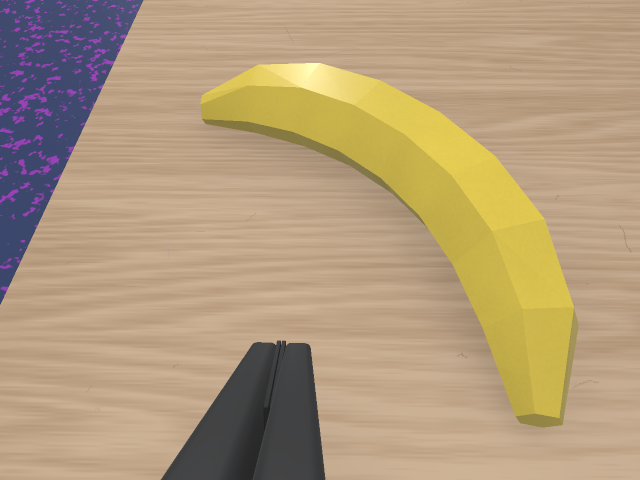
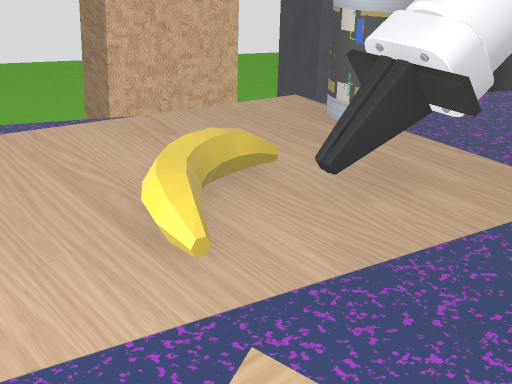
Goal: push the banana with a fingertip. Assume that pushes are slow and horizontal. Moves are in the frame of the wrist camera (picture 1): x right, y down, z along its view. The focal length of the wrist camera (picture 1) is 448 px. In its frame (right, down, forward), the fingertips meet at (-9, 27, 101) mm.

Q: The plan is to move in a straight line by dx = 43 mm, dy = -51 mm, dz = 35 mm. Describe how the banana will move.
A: It slides, and turns counterclockwise by about 20° (seen from above).
